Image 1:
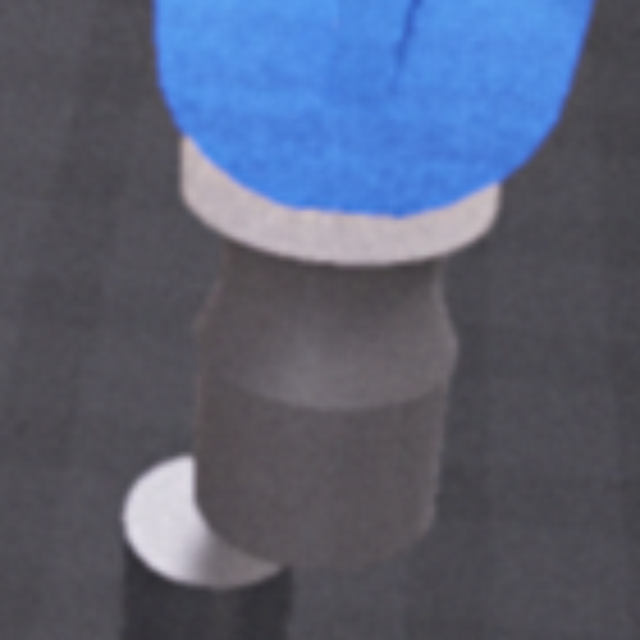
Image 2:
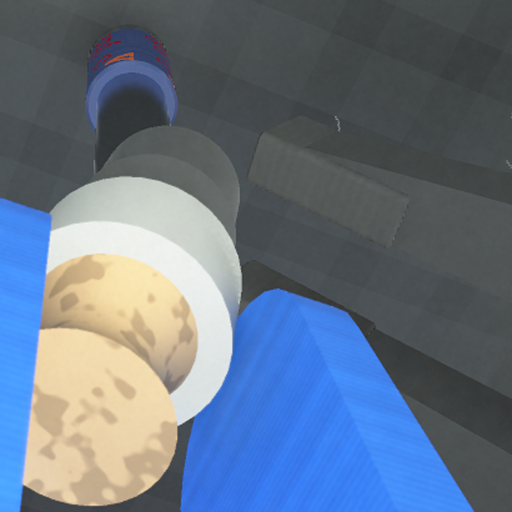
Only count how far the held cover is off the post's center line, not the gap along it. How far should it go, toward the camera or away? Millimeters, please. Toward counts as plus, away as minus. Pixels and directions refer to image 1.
-0.8 mm
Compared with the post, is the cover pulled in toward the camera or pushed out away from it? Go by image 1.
Pulled in
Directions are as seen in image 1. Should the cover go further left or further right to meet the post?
left
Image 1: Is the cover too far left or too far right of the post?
right
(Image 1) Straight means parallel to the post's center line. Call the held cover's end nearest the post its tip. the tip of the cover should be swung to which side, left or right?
left
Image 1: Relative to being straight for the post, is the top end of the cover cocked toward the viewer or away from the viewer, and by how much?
Away from the viewer, 12°
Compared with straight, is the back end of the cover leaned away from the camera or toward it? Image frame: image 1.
Away from the camera
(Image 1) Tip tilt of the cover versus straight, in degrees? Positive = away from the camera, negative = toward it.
-12°
